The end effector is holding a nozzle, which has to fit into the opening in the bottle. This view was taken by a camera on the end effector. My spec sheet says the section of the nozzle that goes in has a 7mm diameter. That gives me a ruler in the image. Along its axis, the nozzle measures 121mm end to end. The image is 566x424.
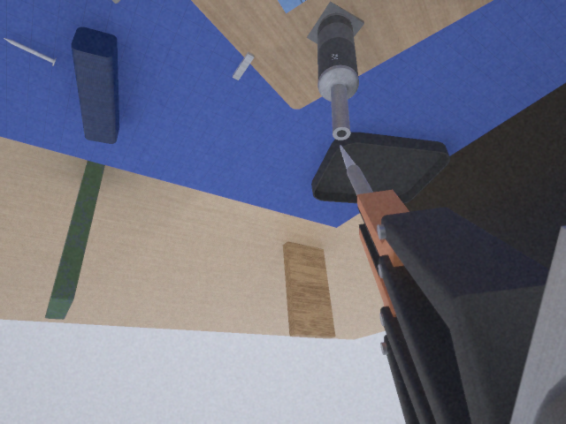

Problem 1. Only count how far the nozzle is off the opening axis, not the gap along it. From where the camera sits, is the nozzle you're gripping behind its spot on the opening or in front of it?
Behind

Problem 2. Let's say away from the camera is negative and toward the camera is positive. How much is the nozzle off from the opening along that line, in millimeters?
-2.3 mm

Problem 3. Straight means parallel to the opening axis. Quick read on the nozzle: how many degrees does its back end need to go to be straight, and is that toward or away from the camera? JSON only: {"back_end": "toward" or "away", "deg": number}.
{"back_end": "away", "deg": 27}

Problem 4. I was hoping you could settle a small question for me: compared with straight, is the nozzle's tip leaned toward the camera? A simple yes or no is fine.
No

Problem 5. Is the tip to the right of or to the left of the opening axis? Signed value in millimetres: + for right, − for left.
-1.4

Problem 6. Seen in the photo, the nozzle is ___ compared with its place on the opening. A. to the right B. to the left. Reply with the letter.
B

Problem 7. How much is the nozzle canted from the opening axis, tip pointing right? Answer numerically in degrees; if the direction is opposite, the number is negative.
-8

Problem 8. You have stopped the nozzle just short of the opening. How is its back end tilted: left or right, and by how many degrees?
Right, 8°
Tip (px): [340, 146]
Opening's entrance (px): [341, 133]
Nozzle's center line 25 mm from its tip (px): [346, 156]
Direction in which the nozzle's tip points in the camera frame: [-0.01, -0.47, 0.88]
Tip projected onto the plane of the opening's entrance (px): [339, 136]
